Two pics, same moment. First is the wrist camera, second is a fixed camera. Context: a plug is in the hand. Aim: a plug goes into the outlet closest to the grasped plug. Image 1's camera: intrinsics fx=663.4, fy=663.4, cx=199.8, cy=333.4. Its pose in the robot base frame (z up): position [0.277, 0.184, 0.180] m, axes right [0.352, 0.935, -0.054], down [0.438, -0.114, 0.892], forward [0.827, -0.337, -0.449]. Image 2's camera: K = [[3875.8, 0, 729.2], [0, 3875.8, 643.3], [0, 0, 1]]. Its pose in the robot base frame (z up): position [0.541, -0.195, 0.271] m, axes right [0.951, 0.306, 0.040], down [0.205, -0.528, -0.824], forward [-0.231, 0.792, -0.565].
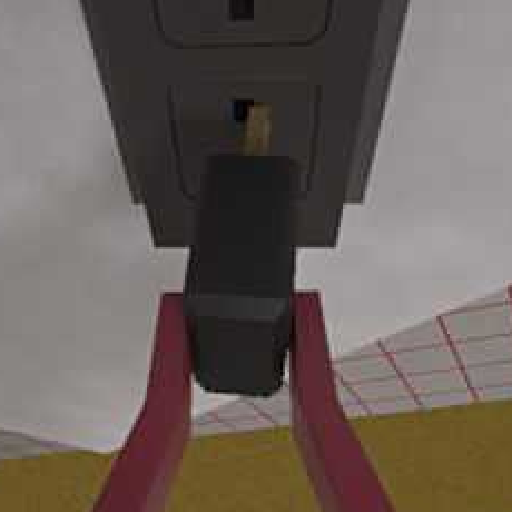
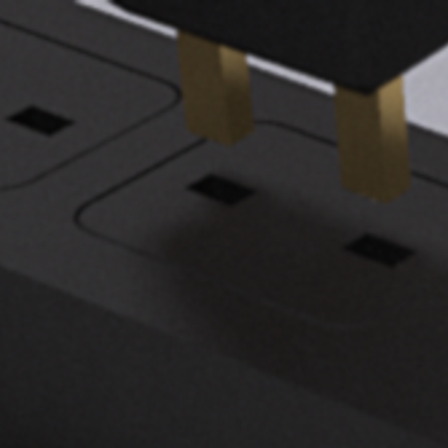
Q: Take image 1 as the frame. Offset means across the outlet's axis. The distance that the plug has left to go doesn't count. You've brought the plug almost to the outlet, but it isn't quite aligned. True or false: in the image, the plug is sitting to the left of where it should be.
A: False
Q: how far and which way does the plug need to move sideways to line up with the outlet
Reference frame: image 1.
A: 3.3 mm left
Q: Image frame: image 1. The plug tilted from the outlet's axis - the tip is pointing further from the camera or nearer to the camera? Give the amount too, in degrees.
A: 1° further
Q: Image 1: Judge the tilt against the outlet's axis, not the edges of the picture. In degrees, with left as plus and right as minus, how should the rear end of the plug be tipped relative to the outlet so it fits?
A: -4°
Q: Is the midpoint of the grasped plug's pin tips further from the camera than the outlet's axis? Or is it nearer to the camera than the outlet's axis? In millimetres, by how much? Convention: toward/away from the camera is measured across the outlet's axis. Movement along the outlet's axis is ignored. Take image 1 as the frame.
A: 2.9 mm nearer
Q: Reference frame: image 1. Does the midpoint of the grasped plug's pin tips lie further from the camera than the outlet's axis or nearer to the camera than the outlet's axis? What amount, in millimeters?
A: 2.9 mm nearer
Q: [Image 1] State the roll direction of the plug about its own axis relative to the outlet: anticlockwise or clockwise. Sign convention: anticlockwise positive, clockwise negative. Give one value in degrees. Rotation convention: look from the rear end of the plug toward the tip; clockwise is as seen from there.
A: -1
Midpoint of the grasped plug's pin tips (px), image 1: (258, 152)
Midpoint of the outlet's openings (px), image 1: (244, 146)
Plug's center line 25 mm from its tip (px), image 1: (248, 242)
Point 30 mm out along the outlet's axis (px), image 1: (241, 252)
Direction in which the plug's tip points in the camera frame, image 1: [0.12, -0.88, 0.46]
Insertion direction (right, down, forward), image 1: [0.05, -0.89, 0.45]
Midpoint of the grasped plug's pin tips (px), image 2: (297, 162)
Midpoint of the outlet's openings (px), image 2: (299, 219)
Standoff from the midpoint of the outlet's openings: 4.6 mm
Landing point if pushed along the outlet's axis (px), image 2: (298, 200)
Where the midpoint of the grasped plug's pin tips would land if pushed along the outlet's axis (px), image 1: (258, 137)
